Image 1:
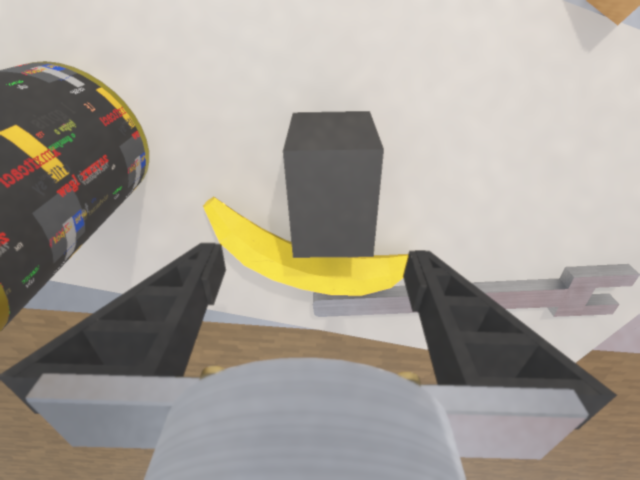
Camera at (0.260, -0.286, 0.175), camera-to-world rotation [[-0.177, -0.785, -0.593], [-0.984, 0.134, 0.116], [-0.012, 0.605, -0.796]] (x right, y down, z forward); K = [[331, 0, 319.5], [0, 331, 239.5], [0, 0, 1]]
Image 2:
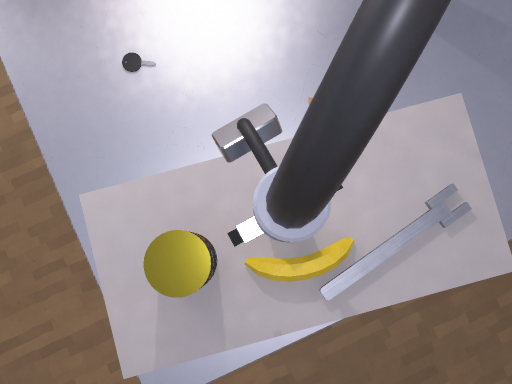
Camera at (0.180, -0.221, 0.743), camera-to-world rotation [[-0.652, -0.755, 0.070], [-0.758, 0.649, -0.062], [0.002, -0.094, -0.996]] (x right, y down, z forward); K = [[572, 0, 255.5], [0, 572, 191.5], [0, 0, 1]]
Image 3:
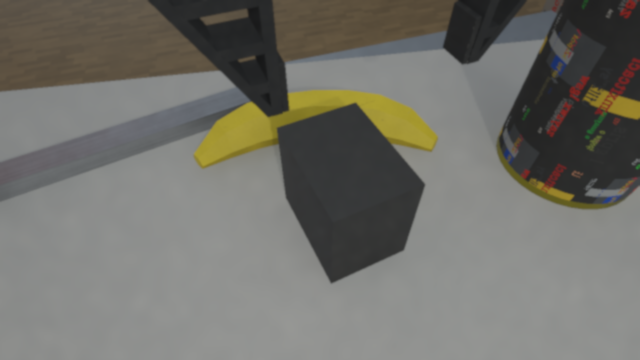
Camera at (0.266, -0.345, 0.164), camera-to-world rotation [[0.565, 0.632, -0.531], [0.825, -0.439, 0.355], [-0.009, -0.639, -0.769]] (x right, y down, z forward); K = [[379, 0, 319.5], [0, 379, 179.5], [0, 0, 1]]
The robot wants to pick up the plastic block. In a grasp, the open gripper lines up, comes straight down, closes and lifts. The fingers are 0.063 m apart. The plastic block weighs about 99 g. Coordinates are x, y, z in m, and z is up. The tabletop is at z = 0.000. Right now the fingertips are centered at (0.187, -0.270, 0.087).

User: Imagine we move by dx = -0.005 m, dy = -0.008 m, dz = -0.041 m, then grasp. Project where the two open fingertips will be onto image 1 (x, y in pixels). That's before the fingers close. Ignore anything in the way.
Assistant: (266, 204) and (405, 209)

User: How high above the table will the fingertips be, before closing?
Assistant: 0.047 m

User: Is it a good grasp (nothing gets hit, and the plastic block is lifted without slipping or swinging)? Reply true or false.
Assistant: true
